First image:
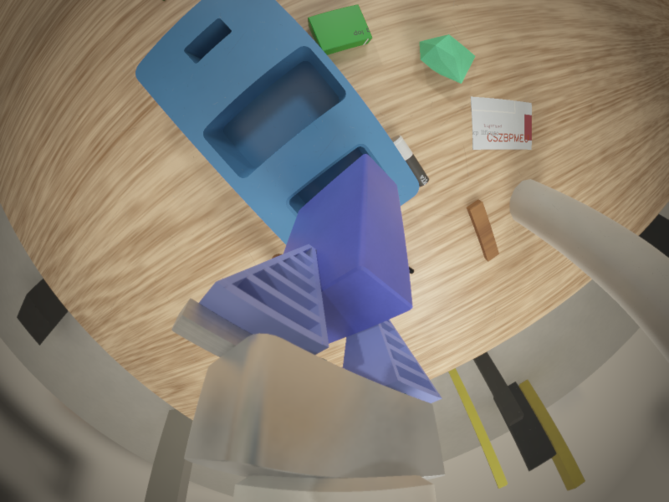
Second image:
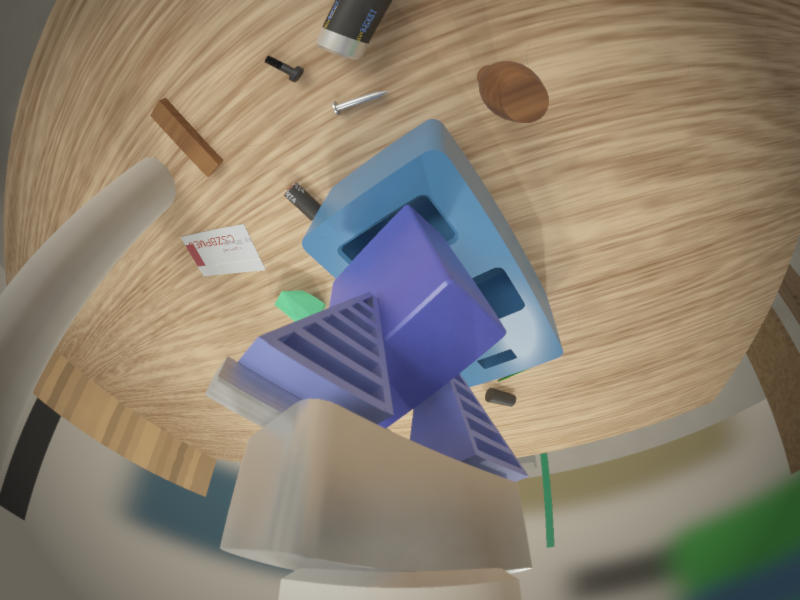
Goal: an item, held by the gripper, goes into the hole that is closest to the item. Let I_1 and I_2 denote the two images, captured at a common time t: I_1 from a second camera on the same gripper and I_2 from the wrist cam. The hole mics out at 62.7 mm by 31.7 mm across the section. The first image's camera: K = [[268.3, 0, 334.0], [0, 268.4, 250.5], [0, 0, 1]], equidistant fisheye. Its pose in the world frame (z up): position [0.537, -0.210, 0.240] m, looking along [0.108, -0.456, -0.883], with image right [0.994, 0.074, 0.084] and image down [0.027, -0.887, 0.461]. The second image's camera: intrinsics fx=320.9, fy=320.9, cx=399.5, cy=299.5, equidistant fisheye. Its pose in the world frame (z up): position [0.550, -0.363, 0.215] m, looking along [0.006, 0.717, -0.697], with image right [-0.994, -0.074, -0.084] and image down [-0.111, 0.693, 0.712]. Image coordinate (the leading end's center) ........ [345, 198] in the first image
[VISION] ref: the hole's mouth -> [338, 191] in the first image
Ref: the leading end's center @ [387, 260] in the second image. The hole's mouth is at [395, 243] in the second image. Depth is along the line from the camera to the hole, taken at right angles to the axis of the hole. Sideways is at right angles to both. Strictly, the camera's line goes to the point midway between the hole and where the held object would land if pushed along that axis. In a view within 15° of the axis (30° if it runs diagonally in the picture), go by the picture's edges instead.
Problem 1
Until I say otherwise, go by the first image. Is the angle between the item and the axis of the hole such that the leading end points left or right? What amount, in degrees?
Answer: 16 deg right
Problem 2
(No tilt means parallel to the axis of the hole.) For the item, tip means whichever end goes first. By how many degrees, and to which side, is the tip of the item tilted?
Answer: 16° to the right
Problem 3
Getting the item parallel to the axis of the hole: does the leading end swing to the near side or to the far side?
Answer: Far side
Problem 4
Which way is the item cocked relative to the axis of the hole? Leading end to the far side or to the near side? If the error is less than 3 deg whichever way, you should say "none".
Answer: Near side
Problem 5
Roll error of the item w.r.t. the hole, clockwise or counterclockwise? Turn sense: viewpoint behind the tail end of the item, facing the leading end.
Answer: Counterclockwise
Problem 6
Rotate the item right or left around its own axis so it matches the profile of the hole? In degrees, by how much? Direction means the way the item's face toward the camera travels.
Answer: 9 deg right
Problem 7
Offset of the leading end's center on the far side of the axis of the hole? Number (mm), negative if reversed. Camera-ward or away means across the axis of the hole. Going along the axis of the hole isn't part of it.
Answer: 1.3
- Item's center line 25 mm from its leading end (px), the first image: [342, 223]
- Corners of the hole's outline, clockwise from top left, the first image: [286, 202], [362, 144], [388, 182], [316, 235]
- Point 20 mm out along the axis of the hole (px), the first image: [341, 200]
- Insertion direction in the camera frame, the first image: [-0.08, -0.46, 0.88]
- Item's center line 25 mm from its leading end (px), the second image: [391, 282]
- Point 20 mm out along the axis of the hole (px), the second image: [392, 266]
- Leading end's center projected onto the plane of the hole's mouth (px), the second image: [390, 243]
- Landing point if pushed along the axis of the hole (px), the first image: [342, 191]
